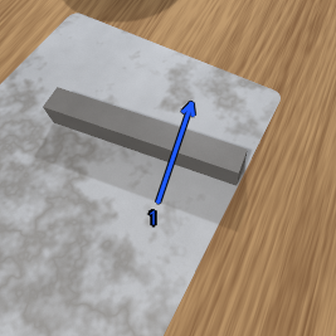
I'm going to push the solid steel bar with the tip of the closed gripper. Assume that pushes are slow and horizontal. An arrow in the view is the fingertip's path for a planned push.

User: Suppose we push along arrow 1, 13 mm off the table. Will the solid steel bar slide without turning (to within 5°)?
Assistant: No.
